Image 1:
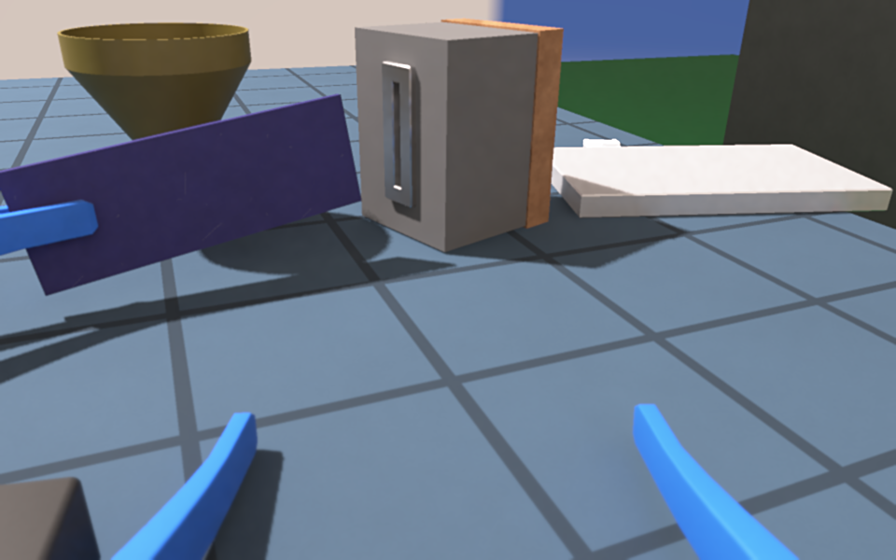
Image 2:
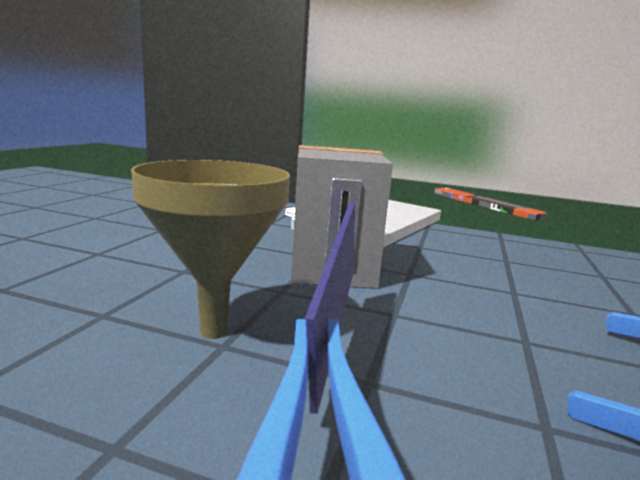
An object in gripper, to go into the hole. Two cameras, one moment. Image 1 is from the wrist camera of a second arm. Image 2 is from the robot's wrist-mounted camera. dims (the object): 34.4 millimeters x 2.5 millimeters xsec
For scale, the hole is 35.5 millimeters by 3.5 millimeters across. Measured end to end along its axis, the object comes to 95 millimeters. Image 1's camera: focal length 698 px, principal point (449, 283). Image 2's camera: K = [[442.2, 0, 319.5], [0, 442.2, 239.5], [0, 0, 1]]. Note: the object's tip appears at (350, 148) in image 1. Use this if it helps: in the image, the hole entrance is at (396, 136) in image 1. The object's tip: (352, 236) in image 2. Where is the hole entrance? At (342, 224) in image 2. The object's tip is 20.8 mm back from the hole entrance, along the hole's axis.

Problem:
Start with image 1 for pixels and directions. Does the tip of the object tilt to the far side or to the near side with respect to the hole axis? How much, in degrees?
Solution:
Near side, 13 deg

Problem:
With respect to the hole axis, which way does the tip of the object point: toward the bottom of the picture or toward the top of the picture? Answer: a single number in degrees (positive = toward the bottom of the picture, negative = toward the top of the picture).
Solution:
-4

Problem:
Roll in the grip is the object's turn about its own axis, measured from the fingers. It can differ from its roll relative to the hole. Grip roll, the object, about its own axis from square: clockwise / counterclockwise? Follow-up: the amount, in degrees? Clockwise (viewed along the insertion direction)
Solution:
Counterclockwise, 1 deg

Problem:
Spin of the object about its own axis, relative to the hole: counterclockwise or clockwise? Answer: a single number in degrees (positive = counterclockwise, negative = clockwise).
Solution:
5

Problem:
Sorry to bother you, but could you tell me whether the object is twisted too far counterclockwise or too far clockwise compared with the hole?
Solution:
Counterclockwise

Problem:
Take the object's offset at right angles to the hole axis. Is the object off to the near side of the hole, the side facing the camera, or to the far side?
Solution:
near

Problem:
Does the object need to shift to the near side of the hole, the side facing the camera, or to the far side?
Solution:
far
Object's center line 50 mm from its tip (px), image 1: (192, 190)
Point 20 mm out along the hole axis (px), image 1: (346, 145)
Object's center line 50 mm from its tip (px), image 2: (335, 289)
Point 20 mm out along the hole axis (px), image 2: (345, 235)
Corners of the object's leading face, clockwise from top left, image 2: (349, 202), (354, 202), (354, 269), (349, 268)
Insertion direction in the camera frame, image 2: [-0.01, -0.30, 0.95]
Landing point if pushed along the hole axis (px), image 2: (348, 225)
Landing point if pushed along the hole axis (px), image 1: (401, 139)

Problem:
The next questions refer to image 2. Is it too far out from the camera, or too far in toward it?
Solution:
Too far out from the camera, 1.3 mm.

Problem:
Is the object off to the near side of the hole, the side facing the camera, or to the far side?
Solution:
far
